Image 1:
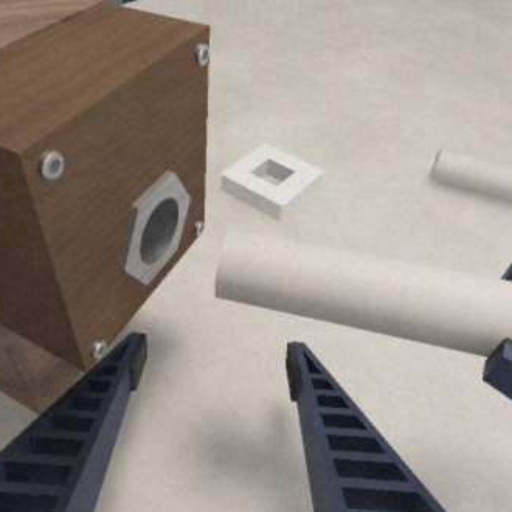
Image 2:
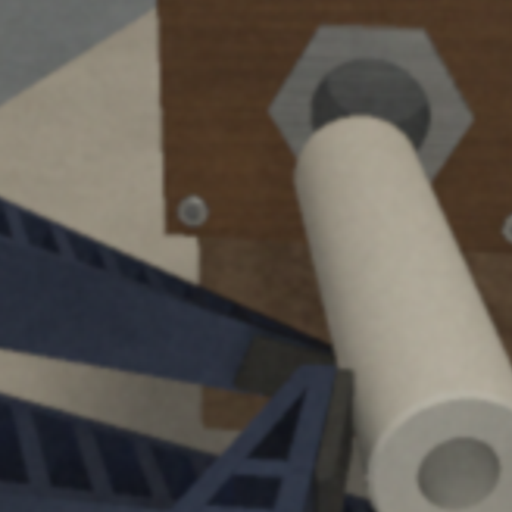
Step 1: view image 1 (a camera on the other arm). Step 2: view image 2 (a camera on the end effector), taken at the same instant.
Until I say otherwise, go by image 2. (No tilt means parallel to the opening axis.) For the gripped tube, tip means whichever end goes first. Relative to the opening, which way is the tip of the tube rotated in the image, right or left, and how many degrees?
Left, 13 degrees
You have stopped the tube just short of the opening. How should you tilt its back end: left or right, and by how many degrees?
Left, 13°
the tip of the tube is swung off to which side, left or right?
left
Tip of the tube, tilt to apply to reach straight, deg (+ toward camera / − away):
4°
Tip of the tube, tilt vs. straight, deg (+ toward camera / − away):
-4°
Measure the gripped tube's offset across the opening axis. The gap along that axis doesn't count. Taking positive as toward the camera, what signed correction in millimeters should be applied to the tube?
+2.0 mm
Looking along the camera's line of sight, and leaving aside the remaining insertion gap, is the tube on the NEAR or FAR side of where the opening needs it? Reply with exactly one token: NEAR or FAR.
FAR
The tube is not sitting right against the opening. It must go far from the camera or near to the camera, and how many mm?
Near to the camera, by 2.0 mm.
